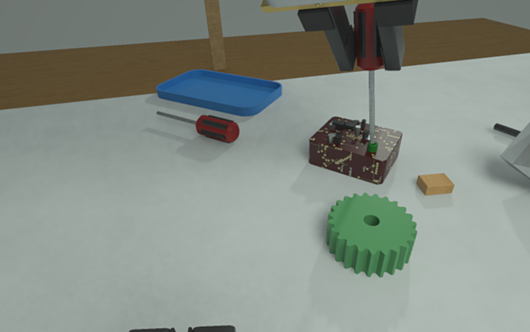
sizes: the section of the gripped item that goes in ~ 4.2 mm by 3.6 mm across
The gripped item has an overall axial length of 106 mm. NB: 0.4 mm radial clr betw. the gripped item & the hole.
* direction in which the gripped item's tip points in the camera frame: [0.13, 0.86, 0.49]

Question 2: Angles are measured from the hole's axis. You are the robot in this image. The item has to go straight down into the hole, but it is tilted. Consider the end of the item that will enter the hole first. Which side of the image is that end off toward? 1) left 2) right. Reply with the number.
2

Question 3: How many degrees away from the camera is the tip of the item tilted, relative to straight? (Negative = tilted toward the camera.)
-2°

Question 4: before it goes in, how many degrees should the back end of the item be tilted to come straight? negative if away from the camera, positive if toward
+2°
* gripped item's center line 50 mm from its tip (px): x=371, y=83
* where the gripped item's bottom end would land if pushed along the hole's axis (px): x=371, y=144
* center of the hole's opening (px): x=372, y=143
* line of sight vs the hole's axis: 60 deg

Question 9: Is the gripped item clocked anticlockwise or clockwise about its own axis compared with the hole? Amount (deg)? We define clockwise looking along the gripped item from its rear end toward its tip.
Can't tell exactly from this view: somewhere between 8 deg clockwise and 81 deg anticlockwise. A closer look or another angle would help.
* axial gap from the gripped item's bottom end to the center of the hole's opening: 2 mm
